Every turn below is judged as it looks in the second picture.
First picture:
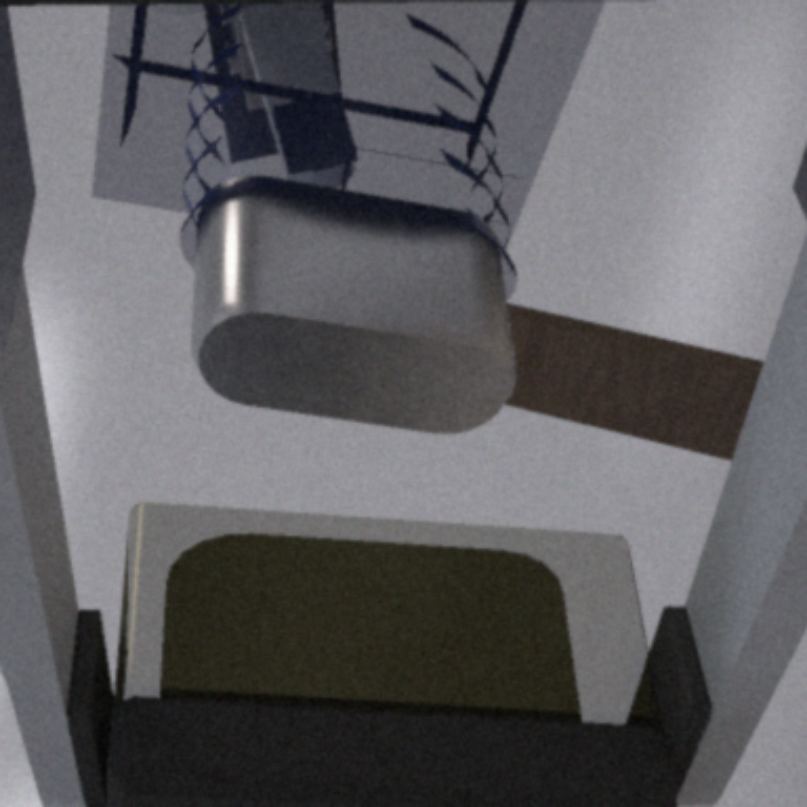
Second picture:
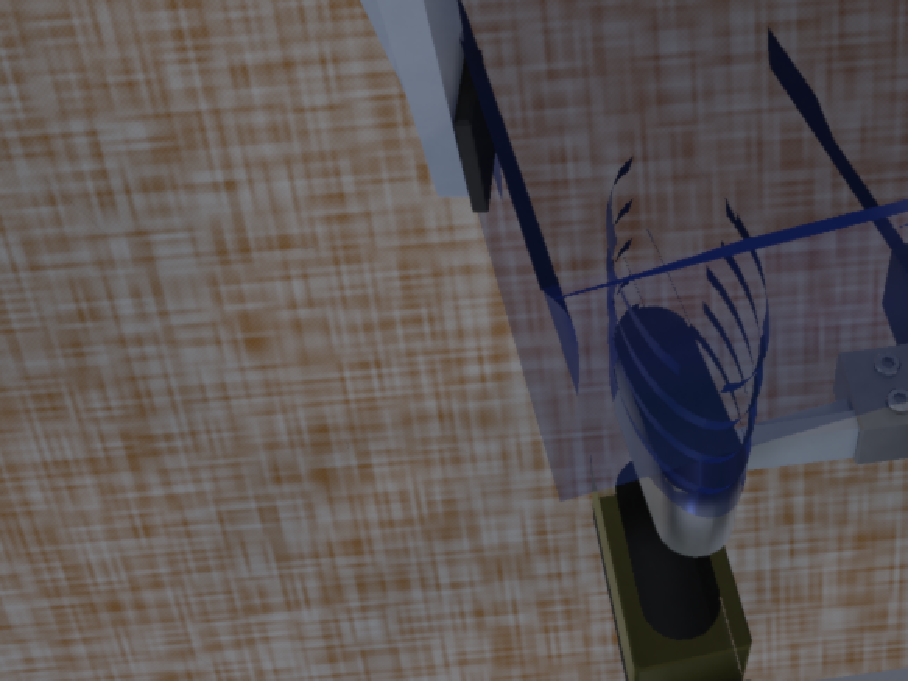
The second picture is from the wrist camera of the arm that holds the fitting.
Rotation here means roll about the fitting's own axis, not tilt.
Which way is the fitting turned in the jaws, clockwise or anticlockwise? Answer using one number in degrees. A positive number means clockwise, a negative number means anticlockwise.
-19

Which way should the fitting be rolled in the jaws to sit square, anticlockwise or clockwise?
Clockwise
